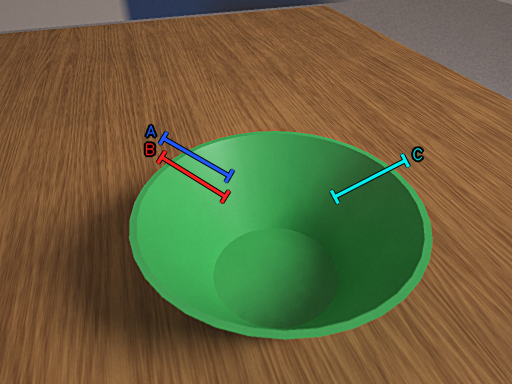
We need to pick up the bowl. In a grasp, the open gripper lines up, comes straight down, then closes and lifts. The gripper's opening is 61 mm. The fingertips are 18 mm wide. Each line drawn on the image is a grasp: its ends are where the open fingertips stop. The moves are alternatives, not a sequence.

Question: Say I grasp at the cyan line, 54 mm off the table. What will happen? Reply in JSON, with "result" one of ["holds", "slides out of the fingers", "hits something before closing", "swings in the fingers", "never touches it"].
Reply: {"result": "swings in the fingers"}

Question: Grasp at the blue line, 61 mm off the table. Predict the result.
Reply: The fingers miss it, and close on air.
